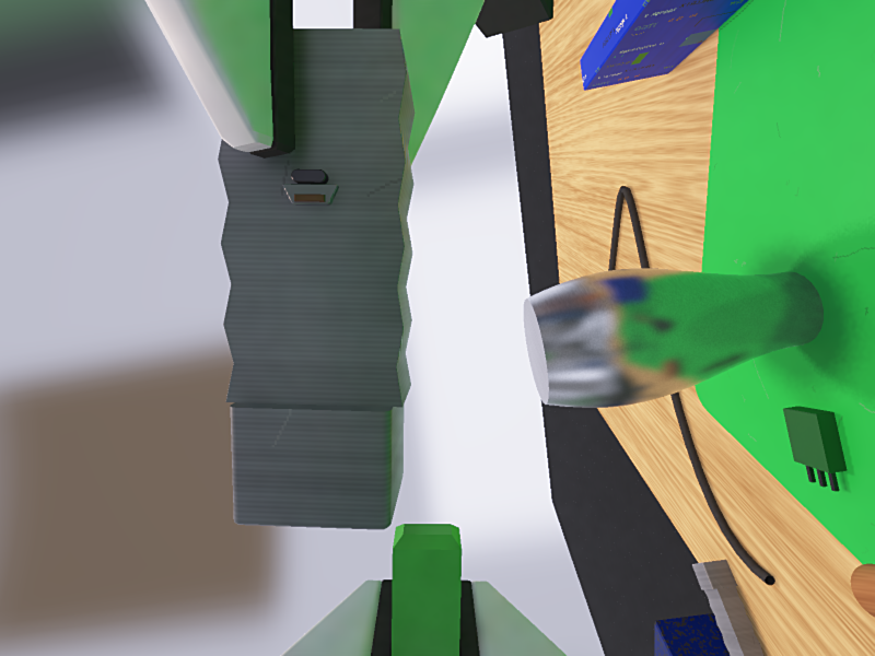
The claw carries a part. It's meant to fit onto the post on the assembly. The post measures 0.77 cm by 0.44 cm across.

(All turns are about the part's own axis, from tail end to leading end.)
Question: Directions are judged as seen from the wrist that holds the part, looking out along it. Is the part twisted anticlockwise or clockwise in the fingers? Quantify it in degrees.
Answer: 28.0 deg anticlockwise
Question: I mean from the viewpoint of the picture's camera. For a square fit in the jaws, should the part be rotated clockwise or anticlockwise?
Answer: Clockwise
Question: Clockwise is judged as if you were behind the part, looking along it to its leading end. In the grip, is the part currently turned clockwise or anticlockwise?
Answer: Anticlockwise
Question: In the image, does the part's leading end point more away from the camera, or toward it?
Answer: Away
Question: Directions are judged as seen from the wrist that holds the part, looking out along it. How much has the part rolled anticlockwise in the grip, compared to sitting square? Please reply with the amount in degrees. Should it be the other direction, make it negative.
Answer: 28.0
